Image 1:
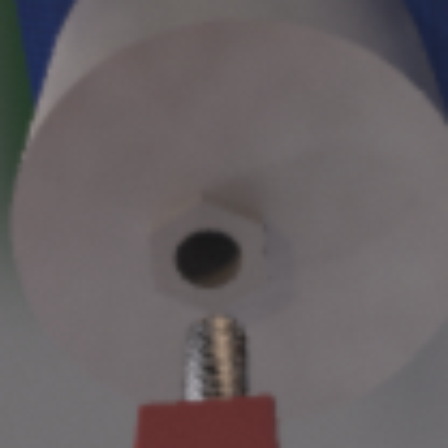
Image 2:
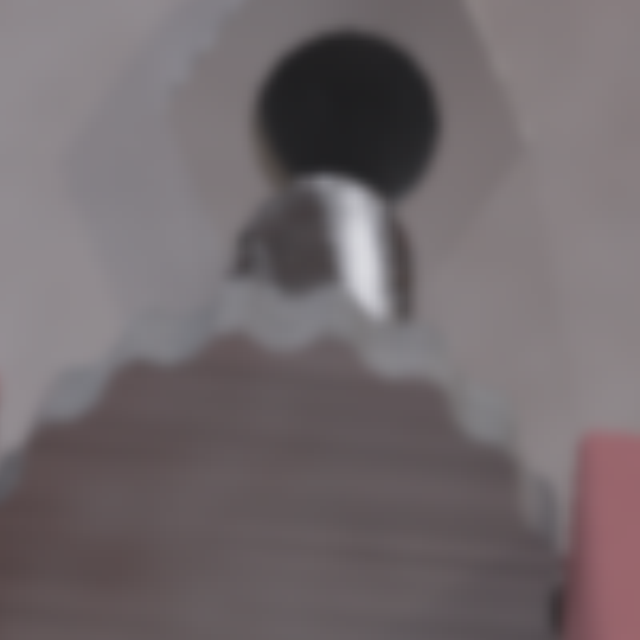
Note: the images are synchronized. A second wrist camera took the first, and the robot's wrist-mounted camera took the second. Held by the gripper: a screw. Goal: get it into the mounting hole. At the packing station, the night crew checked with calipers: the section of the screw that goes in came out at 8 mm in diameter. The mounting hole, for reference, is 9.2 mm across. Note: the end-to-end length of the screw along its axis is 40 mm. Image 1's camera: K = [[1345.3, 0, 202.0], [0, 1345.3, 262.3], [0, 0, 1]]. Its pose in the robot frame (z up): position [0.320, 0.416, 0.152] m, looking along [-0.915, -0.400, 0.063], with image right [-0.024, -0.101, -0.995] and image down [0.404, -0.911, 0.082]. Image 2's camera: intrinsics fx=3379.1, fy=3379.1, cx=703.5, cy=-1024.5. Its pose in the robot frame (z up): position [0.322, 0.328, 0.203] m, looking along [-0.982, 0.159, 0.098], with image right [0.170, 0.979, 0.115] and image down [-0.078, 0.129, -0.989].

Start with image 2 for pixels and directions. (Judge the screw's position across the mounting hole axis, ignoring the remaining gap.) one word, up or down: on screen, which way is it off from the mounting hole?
down

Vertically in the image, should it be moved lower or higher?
Higher

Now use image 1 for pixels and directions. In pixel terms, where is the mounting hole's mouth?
(208, 259)

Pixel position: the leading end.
(216, 340)

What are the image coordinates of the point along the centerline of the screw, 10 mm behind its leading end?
(215, 388)

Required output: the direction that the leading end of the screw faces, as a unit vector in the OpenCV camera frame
[0.01, -0.50, 0.87]

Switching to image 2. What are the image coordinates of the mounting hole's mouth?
(345, 126)

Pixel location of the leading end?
(322, 270)

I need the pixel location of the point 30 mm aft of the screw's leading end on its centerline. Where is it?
(278, 528)

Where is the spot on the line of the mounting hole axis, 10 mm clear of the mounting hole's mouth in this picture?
(335, 180)

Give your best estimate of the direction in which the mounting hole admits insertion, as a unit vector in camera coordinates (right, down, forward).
[-0.06, 0.09, 0.99]

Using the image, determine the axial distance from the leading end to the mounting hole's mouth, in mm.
20 mm

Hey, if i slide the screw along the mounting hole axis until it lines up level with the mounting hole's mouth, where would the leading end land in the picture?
(344, 150)

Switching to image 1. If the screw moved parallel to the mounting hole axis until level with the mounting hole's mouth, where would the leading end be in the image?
(216, 258)
